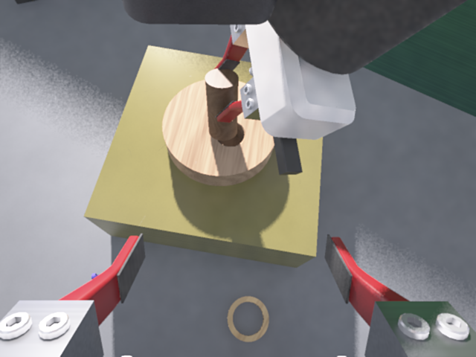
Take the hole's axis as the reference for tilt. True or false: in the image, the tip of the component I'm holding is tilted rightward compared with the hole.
True
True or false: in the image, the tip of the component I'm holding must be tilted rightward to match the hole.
False
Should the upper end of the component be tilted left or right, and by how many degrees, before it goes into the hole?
Right, 2 degrees
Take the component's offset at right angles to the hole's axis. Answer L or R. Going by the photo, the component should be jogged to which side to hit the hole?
R
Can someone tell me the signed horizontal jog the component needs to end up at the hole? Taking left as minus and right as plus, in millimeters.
+5.5 mm
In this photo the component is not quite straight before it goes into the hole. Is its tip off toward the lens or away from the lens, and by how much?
Toward the lens, 15°
